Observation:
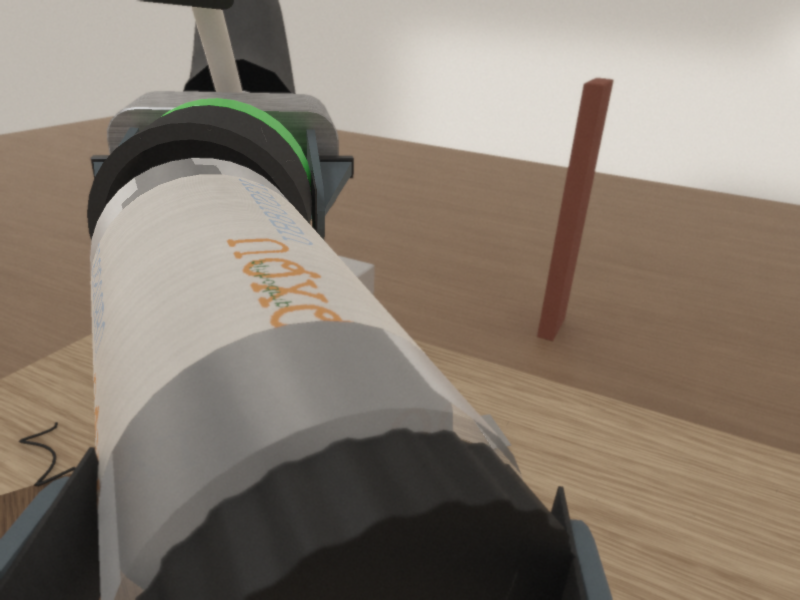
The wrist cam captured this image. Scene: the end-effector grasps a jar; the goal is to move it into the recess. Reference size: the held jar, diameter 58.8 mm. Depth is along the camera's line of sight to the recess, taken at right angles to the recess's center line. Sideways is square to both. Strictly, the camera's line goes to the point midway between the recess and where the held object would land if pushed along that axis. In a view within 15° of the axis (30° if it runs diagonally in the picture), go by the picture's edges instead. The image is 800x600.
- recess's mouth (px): (201,232)
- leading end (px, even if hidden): (203,256)
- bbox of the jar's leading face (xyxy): [98, 163, 294, 337]
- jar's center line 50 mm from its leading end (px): (238,340)
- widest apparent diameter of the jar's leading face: 196 px
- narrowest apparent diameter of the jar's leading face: 173 px
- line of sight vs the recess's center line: 22.9 degrees
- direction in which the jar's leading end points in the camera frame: [-0.42, -0.44, 0.79]
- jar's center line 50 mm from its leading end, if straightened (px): (160,343)
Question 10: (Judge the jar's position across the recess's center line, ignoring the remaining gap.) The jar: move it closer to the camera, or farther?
Farther
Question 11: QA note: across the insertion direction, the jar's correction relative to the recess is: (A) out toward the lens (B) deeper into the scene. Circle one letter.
B
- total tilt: 19.0 degrees
